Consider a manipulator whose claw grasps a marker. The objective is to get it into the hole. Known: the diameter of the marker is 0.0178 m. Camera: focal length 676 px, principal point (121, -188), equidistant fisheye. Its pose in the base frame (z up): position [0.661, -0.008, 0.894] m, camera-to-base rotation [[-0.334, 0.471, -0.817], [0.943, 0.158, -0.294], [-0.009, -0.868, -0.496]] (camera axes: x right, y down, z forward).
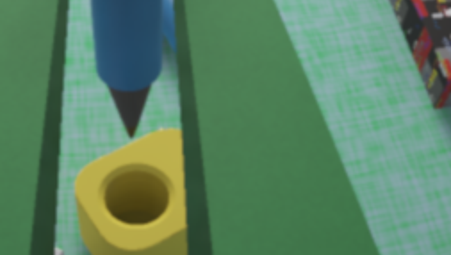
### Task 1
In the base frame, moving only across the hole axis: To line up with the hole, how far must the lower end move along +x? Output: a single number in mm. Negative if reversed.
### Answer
3.0

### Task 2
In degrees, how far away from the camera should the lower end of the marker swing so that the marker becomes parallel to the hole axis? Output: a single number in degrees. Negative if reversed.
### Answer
2.4

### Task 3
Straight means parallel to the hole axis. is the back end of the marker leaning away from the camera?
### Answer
yes

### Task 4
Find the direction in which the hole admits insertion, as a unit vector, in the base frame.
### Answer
[0.00, 0.00, -1.00]

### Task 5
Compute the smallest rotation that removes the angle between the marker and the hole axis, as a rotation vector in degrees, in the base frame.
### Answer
[-2, 2, 0]

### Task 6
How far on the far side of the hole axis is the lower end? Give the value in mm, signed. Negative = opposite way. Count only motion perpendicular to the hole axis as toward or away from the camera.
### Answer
3.7

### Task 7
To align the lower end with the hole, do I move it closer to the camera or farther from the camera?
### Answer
Closer

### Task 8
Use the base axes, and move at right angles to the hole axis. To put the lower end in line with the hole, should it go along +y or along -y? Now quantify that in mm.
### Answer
+y, 3.0 mm
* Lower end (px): (131, 136)
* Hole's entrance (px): (136, 195)
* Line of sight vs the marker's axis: 35.3°
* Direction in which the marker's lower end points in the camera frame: [0.03, 0.89, 0.46]
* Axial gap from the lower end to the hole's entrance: 31.8 mm
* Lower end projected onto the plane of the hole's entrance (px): (131, 185)
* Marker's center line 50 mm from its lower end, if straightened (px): (131, 28)
